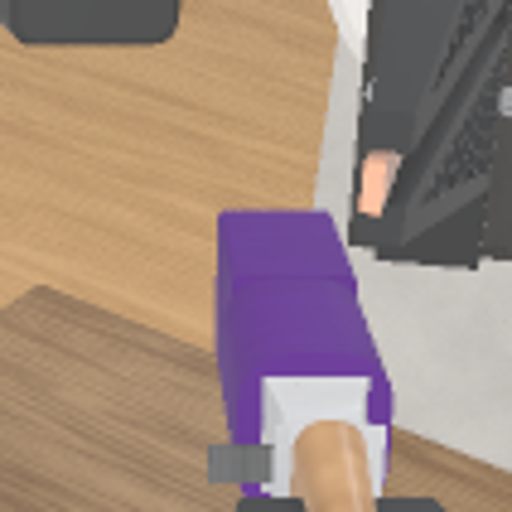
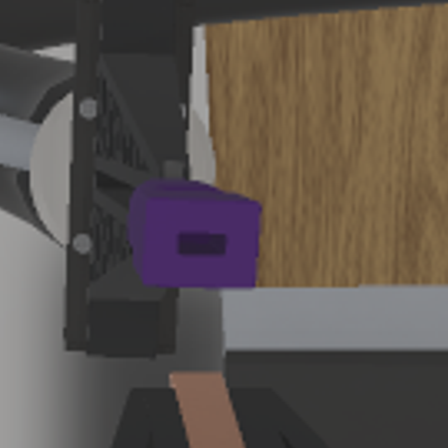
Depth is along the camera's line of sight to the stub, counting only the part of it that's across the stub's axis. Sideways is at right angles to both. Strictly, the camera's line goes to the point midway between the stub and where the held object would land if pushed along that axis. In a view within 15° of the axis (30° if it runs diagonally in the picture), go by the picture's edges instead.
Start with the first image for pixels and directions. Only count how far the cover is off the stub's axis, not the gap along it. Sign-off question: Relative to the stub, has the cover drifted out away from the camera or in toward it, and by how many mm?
Out away from the camera, 5.3 mm
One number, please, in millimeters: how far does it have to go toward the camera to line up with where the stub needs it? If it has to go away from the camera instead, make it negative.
+5.3 mm
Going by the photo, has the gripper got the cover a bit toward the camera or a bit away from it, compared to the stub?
A bit away from the camera, 5.3 mm.
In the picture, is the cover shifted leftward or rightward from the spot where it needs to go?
It's shifted leftward.
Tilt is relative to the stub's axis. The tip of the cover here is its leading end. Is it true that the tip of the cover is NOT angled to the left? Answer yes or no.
no
